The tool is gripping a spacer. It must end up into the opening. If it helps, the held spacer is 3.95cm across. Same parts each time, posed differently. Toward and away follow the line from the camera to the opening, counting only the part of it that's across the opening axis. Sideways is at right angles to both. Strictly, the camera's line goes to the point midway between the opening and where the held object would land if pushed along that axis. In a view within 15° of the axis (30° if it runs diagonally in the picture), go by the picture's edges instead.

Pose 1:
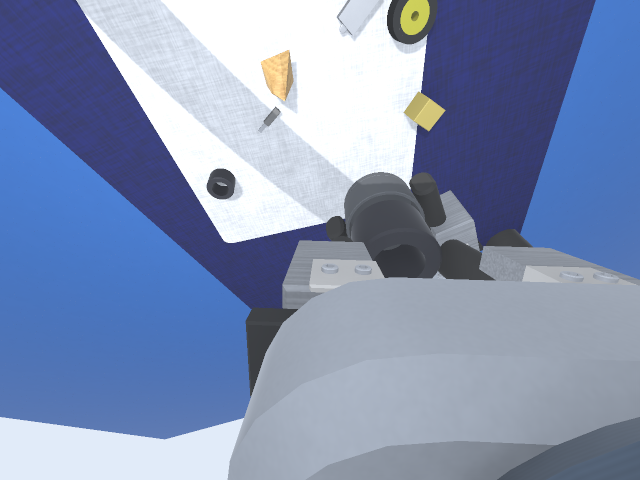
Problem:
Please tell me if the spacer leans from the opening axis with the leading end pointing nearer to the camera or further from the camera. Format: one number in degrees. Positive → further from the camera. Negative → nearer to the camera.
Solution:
0.0
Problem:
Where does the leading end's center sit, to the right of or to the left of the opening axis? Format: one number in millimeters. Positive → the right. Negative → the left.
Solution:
0
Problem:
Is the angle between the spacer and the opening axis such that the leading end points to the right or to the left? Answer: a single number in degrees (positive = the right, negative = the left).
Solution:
0.0
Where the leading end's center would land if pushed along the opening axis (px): [385, 227]
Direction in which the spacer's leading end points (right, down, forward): [0.03, -0.56, 0.83]

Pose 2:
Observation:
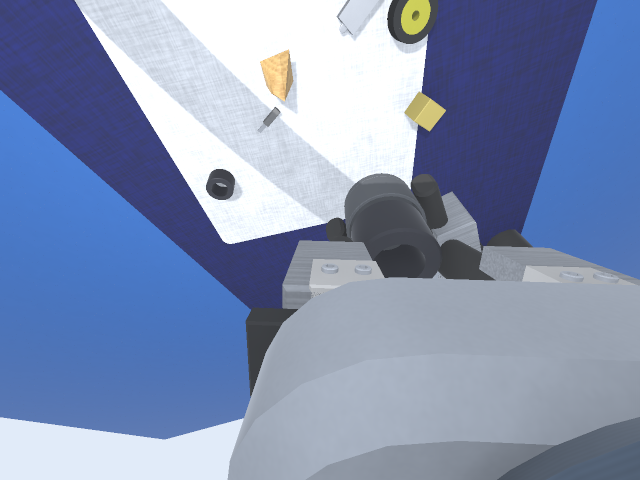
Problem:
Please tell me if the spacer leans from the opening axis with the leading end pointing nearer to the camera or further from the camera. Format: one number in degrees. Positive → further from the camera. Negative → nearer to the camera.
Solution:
0.0
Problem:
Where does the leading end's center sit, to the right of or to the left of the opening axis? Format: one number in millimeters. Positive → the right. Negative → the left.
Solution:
0
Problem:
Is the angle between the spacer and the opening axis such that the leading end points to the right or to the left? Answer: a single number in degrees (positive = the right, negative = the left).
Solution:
0.0
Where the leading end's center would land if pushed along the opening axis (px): [386, 230]
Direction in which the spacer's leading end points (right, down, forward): [0.03, -0.56, 0.83]

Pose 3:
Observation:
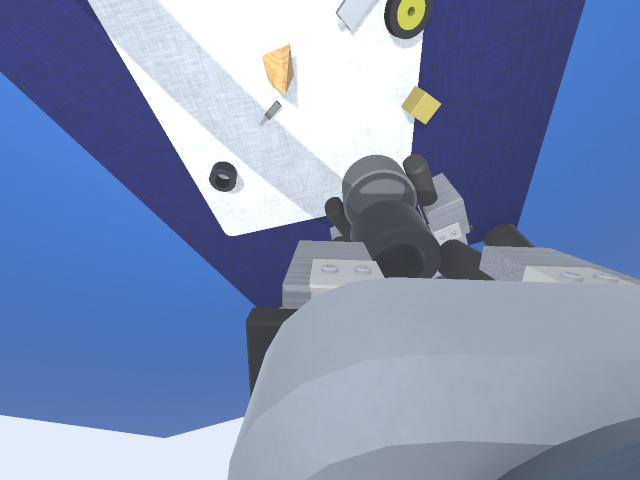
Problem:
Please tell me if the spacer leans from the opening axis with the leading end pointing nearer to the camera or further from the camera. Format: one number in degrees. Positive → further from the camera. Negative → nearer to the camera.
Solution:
0.2
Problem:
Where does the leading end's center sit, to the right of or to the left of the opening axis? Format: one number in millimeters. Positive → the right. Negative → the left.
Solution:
-2
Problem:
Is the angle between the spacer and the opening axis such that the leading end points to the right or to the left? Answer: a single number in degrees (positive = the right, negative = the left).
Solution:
-1.7
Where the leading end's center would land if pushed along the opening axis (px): [379, 214]
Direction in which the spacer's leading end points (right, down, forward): [0.01, -0.55, 0.84]

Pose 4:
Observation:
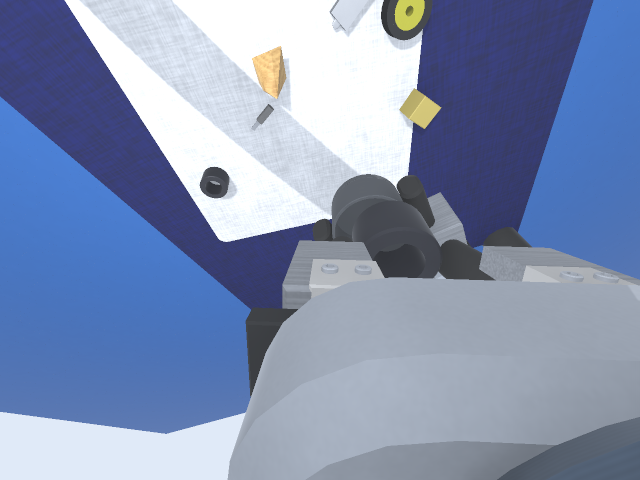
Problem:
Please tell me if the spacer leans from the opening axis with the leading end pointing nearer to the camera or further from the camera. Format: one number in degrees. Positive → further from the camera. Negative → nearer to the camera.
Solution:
2.7
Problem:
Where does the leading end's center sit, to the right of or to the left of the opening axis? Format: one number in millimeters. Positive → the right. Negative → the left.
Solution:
8
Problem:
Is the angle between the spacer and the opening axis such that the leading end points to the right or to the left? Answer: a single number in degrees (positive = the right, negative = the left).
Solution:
0.6
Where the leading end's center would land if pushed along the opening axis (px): [387, 232]
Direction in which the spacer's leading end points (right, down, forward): [0.06, -0.54, 0.84]

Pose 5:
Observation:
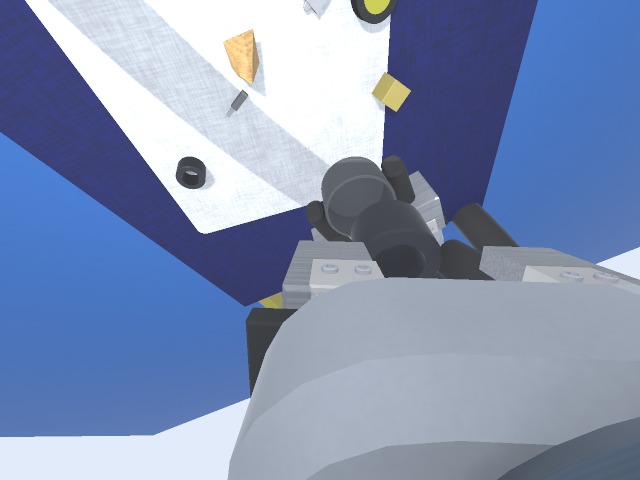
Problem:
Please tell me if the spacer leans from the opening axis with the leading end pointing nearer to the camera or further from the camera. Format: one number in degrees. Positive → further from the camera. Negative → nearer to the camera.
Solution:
6.3
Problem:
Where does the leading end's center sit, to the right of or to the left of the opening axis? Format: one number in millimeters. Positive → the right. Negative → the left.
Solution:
8
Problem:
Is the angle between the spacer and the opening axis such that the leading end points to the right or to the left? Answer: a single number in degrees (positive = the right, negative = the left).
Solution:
4.3
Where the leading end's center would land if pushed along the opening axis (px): [376, 211]
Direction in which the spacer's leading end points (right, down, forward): [0.03, -0.56, 0.83]

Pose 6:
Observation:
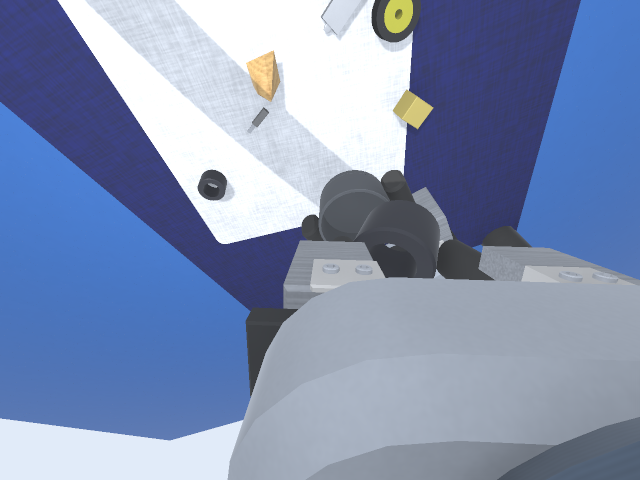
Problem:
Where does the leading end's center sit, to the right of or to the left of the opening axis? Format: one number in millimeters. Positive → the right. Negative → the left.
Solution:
21
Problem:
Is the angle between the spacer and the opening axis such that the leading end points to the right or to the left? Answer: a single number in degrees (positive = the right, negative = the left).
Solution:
21.7
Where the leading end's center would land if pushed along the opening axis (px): [397, 225]
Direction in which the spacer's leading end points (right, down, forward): [0.41, -0.54, 0.73]

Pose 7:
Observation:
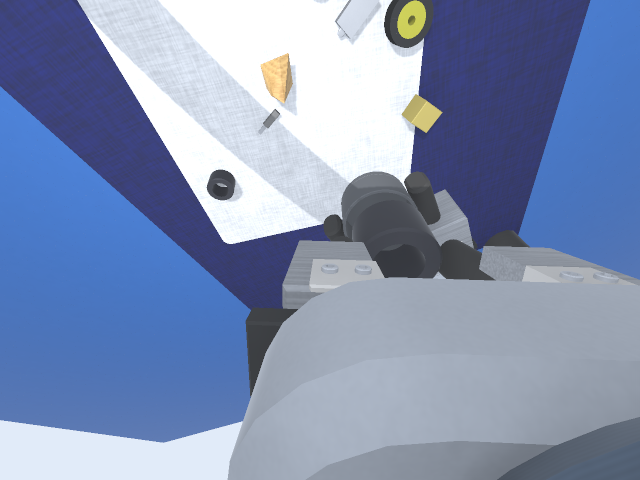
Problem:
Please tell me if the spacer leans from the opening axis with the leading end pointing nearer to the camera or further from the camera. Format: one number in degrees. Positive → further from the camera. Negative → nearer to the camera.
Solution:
0.5
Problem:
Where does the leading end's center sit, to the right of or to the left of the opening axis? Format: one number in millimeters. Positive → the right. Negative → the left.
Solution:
2
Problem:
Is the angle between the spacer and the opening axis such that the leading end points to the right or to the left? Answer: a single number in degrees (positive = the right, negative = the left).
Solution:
1.2
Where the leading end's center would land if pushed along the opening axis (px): [384, 224]
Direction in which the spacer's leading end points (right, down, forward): [0.06, -0.55, 0.83]
